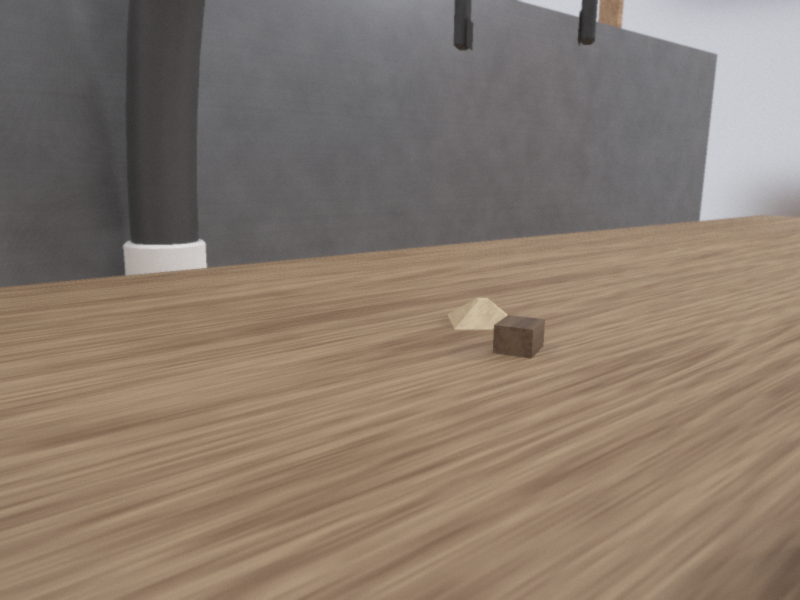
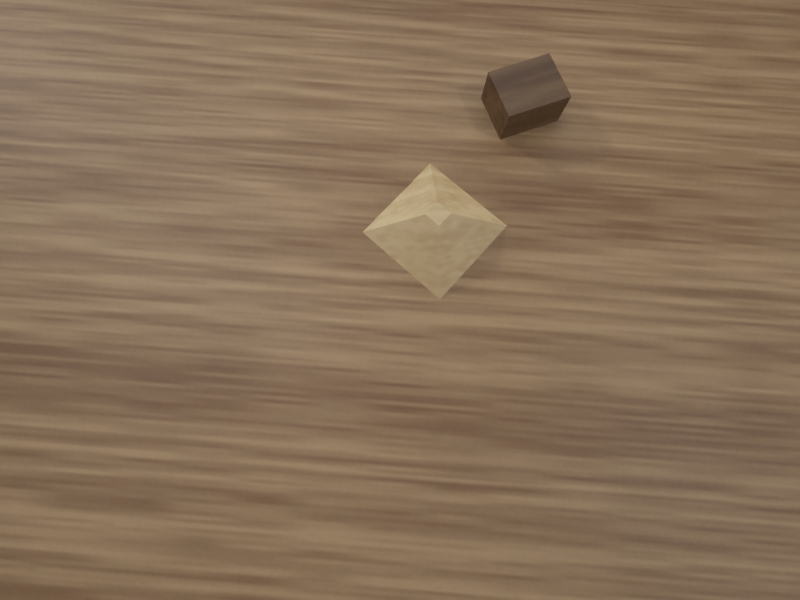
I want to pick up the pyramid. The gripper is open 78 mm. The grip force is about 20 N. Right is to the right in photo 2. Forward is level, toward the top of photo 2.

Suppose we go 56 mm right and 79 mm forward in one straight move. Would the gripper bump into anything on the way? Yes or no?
No
